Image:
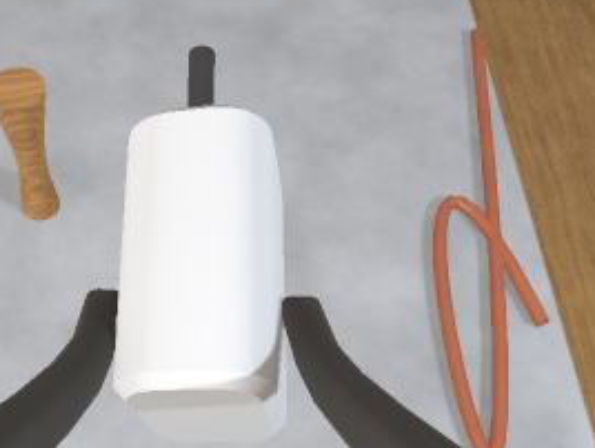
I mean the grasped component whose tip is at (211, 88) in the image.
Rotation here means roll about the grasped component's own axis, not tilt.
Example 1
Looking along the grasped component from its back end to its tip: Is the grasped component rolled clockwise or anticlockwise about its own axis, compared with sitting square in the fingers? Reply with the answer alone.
Anticlockwise
